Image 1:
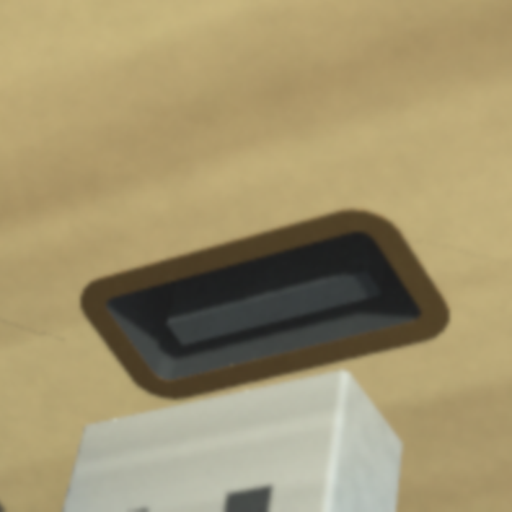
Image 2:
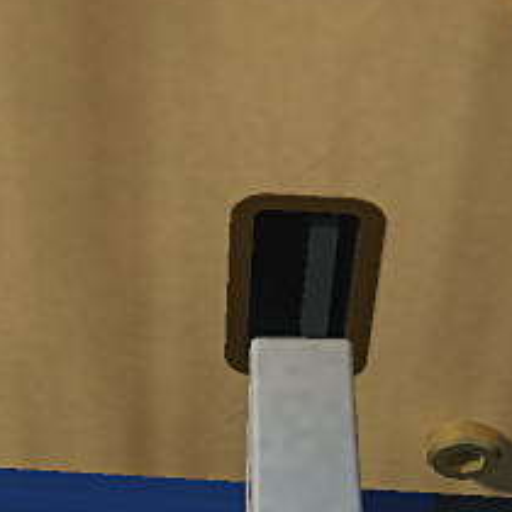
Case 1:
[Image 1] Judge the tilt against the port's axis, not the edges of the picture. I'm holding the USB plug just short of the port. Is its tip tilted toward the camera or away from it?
Toward the camera.
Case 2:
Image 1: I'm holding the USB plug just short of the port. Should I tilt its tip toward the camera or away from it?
Away from the camera.
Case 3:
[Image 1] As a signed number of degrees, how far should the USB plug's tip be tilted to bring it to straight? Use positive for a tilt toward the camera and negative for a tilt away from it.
-3°
